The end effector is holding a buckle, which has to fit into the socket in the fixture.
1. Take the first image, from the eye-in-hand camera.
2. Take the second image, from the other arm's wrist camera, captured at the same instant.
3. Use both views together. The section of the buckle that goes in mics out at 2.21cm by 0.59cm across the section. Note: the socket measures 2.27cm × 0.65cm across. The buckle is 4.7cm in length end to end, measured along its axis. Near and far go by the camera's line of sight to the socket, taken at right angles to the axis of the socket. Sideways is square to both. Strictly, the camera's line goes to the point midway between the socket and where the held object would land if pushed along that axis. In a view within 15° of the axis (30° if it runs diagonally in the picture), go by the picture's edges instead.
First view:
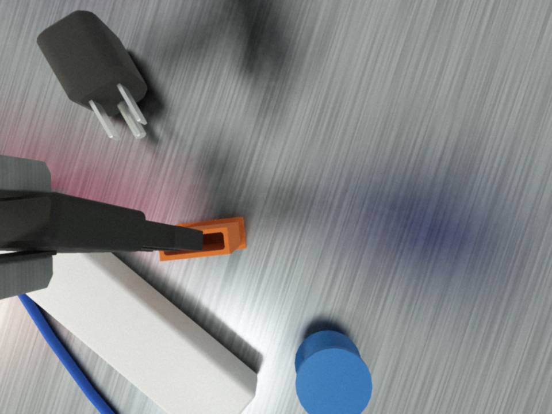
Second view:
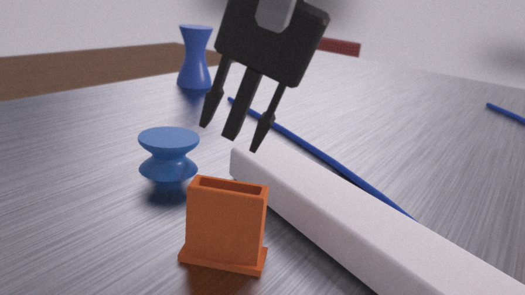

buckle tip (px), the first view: (174, 241)
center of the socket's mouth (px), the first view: (193, 243)
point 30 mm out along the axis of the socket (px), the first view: (162, 257)
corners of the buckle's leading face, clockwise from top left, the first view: (149, 233), (203, 230), (202, 250), (147, 251)
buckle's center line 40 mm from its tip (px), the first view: (40, 226)
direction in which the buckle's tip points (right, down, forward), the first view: [0.34, 0.17, 0.92]
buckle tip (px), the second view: (229, 135)
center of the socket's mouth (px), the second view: (228, 185)
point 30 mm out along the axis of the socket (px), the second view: (235, 101)
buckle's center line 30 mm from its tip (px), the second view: (262, 53)
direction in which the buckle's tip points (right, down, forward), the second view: [-0.34, 0.74, 0.58]
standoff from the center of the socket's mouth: 20 mm
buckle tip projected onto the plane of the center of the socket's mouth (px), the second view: (225, 189)
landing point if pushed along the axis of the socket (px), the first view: (193, 235)
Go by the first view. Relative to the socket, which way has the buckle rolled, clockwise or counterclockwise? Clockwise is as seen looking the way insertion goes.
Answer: clockwise
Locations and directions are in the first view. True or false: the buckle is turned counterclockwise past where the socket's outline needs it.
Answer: False
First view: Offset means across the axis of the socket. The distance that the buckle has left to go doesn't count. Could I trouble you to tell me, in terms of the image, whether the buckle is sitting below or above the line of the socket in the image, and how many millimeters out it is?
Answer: Above, 3 mm
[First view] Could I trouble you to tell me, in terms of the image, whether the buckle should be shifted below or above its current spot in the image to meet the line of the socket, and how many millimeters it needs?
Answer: Below, 3 mm
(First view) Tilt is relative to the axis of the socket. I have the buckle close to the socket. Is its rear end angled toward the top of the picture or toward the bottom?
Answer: Top
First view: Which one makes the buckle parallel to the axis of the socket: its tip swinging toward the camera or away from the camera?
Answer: away
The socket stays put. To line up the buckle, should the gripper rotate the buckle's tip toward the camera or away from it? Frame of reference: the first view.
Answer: Rotate the tip 14° away from the camera.
